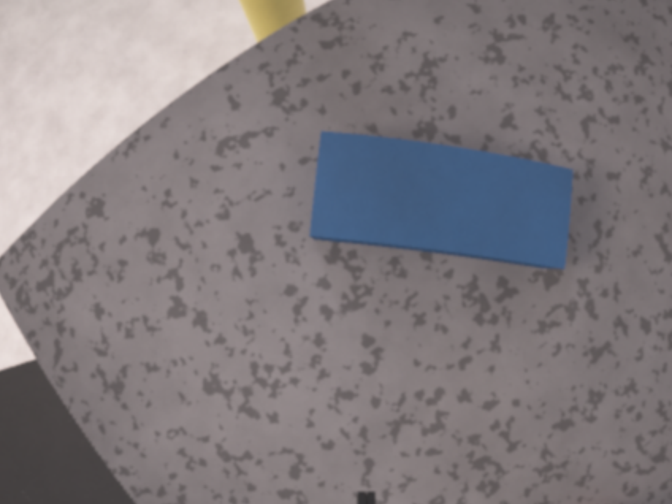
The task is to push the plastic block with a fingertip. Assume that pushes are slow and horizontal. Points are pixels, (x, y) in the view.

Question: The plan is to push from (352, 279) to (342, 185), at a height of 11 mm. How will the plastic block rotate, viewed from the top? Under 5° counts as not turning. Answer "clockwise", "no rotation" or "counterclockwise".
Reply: clockwise
